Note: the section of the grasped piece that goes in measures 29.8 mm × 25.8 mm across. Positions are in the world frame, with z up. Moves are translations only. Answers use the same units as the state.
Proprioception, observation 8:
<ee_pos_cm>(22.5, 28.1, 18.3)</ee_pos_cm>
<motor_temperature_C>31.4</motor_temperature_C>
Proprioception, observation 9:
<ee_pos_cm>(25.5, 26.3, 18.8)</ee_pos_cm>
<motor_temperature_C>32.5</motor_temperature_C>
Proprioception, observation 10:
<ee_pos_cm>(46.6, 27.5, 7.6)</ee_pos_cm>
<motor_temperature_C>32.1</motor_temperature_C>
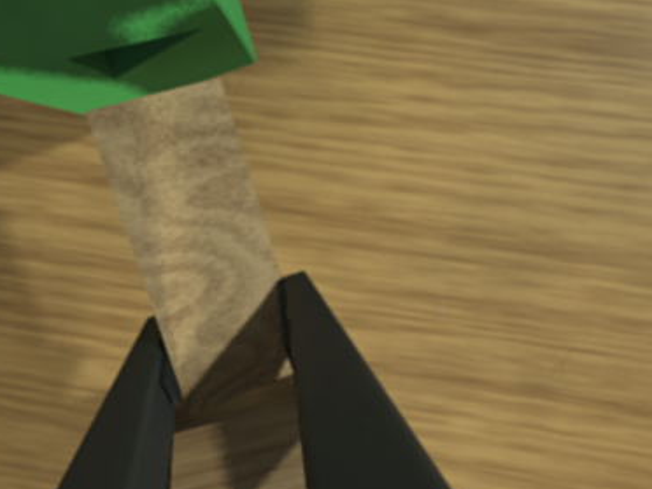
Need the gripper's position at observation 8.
(22.5, 28.1, 18.3)
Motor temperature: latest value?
32.1 C
